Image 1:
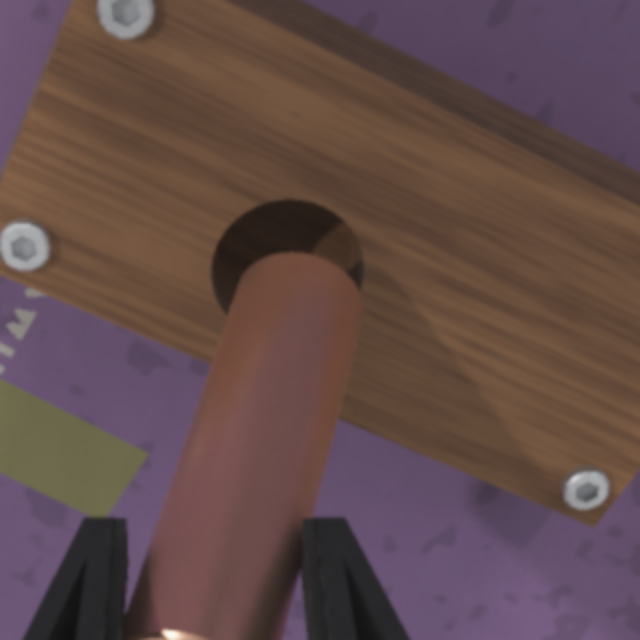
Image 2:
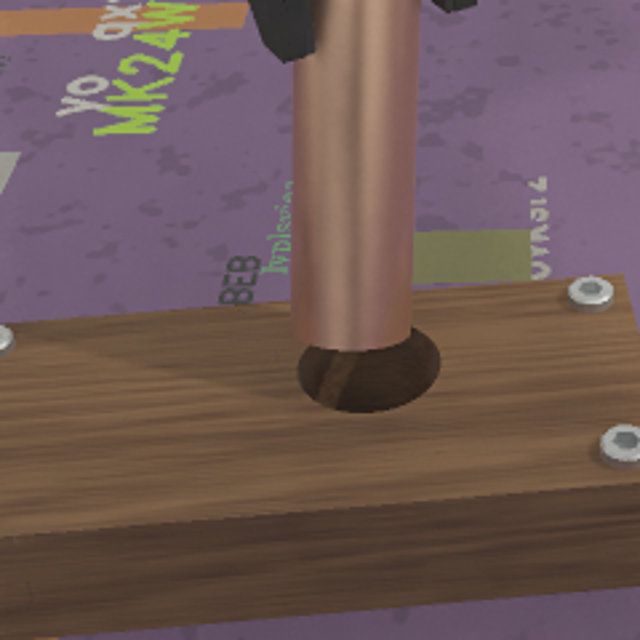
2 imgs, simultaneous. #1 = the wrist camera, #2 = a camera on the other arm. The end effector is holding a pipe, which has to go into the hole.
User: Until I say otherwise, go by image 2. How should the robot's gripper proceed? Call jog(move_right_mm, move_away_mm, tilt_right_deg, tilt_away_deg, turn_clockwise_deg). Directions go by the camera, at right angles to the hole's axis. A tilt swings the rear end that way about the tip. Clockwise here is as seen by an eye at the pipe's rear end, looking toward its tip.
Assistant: jog(1.9, -1.2, -7, -18, 0)
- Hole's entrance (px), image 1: [287, 272]
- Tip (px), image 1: [299, 305]
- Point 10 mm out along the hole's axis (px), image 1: [291, 307]
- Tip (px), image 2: [350, 329]
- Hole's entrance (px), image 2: [369, 365]
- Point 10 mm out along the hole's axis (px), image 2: [363, 306]
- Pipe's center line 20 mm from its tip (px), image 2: [353, 183]
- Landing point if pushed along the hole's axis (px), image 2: [354, 361]
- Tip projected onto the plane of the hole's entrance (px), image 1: [297, 286]
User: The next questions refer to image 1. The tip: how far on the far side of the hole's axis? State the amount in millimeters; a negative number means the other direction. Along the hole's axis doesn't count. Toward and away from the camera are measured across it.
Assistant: 2
